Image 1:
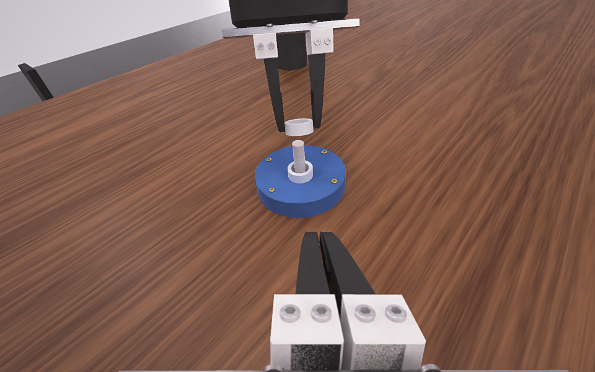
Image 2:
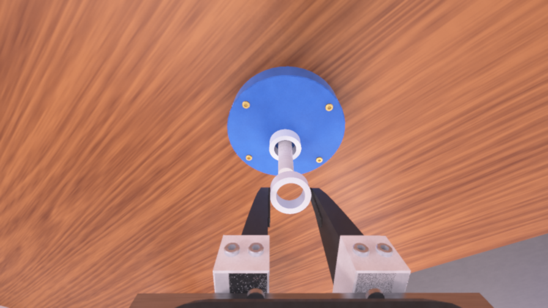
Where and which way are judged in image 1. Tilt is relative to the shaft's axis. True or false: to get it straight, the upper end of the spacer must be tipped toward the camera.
True

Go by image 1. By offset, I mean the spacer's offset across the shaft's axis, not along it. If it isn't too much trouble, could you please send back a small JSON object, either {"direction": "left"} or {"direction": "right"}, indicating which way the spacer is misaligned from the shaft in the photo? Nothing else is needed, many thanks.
{"direction": "right"}

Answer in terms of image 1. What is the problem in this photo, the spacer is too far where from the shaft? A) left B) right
B

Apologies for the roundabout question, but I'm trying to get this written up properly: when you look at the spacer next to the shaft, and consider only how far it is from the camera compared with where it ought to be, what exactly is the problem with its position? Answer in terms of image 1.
It's too close to the camera
